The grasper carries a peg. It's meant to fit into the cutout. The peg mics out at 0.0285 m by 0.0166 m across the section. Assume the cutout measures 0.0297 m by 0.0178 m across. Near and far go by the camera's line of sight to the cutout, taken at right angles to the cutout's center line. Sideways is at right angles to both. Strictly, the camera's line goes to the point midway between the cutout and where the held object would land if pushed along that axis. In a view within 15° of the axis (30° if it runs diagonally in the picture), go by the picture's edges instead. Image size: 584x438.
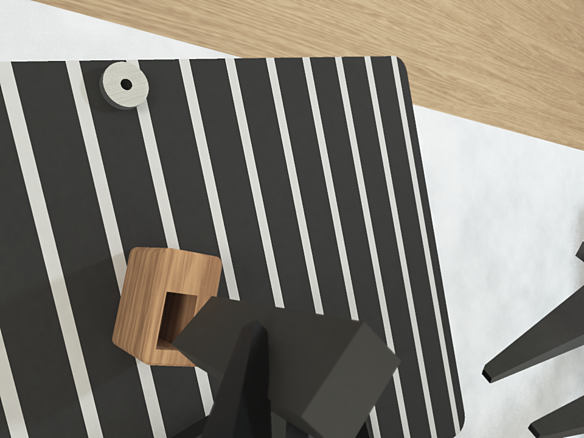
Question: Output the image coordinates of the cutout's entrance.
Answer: [177, 321]
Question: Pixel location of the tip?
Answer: [204, 330]
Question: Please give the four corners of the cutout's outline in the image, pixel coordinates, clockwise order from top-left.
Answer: [166, 291], [197, 295], [187, 351], [155, 349]
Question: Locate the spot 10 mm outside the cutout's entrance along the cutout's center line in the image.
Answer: [184, 324]
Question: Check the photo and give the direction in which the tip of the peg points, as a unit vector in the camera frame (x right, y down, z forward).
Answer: [-0.48, 0.09, 0.87]
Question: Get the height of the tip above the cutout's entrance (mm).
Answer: 32.8 mm
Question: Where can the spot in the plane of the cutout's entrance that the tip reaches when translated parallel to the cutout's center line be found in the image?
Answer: [177, 321]
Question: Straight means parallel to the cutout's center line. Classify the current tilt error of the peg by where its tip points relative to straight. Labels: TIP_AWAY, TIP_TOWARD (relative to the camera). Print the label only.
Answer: TIP_AWAY
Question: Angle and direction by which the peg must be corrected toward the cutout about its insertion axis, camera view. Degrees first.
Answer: 33° counterclockwise
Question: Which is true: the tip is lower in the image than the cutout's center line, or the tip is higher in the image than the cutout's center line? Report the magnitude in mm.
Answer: higher, 0.3 mm
